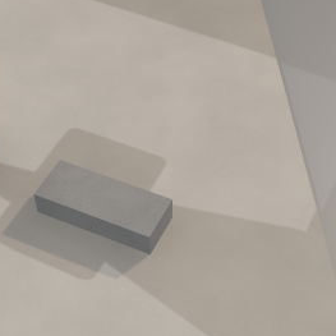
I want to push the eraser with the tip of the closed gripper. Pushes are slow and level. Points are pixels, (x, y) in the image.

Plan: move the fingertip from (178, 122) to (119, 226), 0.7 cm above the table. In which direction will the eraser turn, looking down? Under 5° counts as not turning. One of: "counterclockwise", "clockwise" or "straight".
clockwise
